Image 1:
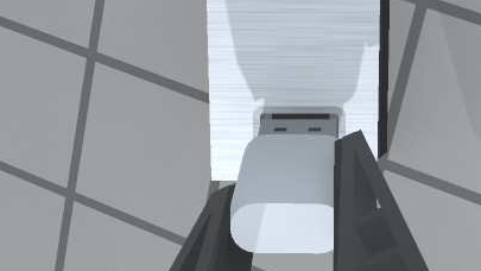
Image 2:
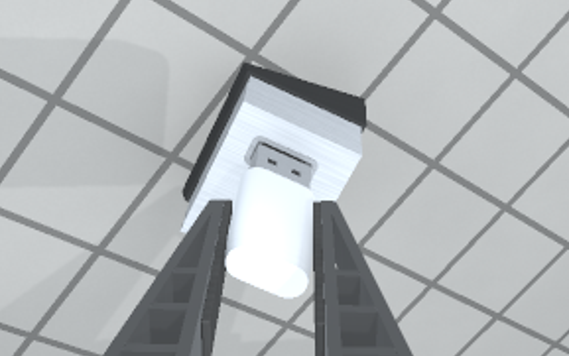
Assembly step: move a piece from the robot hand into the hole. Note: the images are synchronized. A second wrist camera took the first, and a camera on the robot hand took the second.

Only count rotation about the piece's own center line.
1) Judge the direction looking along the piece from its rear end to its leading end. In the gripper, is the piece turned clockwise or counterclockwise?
Clockwise
